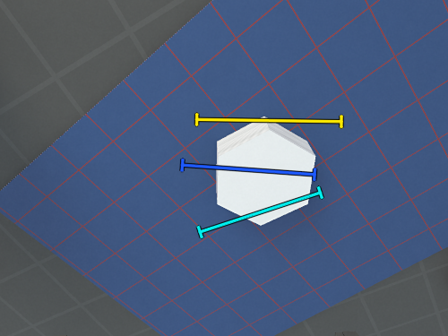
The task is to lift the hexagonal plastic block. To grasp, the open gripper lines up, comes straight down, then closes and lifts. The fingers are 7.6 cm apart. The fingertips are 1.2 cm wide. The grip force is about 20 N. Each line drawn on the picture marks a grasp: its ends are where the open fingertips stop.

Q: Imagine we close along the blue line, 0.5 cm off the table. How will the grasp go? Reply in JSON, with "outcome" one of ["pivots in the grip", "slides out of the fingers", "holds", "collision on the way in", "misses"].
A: {"outcome": "holds"}
